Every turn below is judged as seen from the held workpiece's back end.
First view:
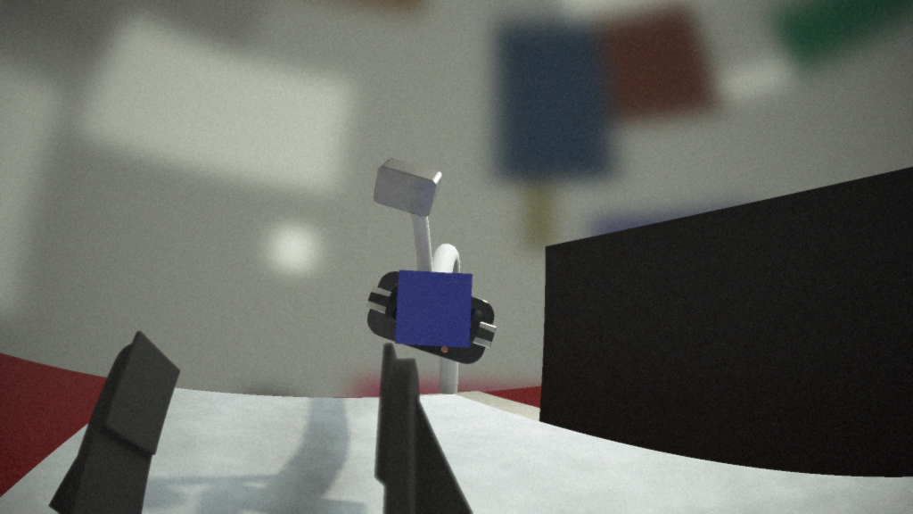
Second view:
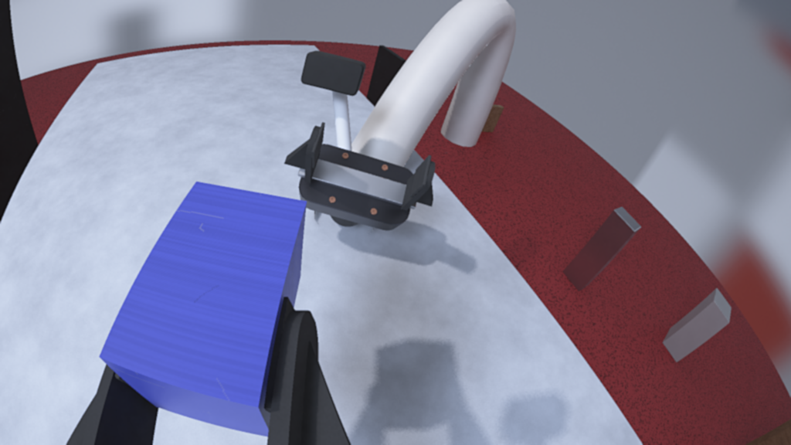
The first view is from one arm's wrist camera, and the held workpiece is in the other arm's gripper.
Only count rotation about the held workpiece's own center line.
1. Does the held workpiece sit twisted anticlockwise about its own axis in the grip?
no

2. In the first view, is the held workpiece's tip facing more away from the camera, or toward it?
toward
